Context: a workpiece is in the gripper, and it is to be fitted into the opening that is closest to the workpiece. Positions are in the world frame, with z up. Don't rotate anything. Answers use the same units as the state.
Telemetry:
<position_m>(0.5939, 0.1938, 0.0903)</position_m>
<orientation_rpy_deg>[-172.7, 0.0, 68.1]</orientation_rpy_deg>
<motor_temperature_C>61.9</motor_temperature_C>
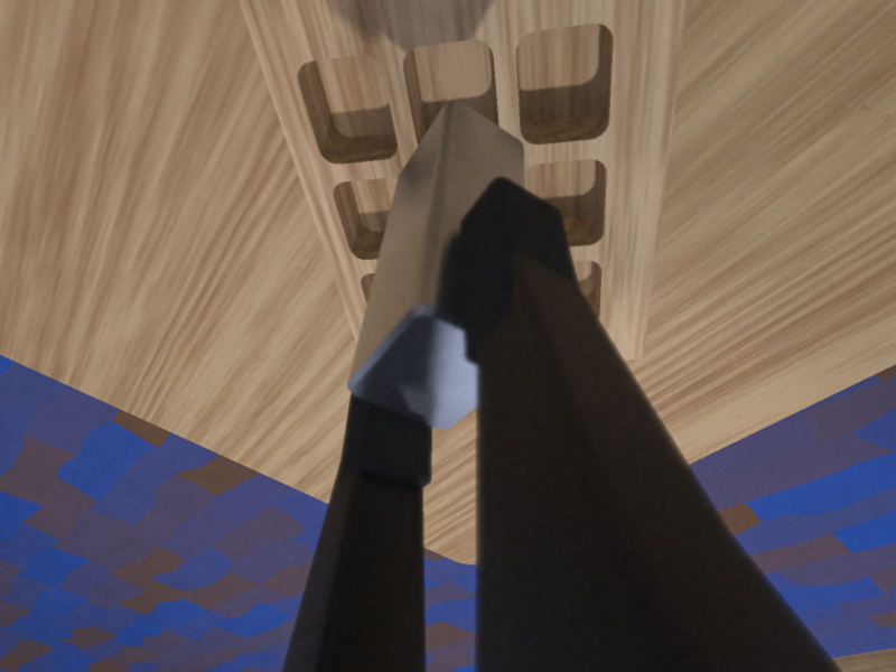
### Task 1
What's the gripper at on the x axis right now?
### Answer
0.5939 m

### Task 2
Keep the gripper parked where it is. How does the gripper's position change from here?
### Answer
(0.0000, 0.0000, 0.0000)

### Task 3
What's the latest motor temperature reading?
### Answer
61.9 C
